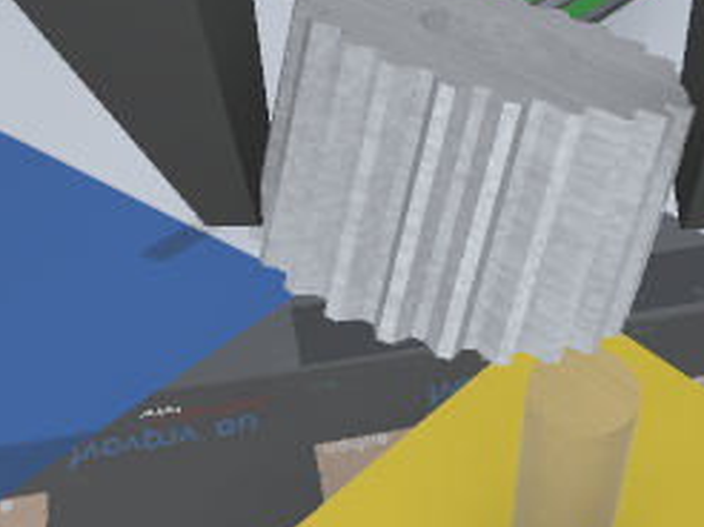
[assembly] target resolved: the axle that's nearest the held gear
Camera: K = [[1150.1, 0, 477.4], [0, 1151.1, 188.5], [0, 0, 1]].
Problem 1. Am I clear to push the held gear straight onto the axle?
Not yet. Tilt the held gear's top 10° left and 20° toward the camera, pivoting on its bottom. Move the held gear 16.8 mm right and 5.4 mm away from the camera. Then slide it straight on.
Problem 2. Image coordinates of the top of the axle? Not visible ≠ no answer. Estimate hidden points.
[583, 388]
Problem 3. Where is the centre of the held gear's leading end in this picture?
[443, 257]
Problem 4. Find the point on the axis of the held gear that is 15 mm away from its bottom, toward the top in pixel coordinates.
[478, 122]
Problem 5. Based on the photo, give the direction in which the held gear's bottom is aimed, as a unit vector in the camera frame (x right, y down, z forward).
[-0.24, 0.90, 0.37]
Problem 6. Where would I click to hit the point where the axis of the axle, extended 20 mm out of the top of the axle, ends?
[603, 271]
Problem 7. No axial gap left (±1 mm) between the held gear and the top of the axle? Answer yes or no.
no
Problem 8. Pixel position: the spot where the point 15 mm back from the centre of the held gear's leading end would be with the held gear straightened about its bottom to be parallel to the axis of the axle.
[446, 144]
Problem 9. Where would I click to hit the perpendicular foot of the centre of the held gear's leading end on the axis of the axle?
[608, 238]
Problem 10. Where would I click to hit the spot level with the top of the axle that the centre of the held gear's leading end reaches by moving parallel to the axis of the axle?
[438, 409]
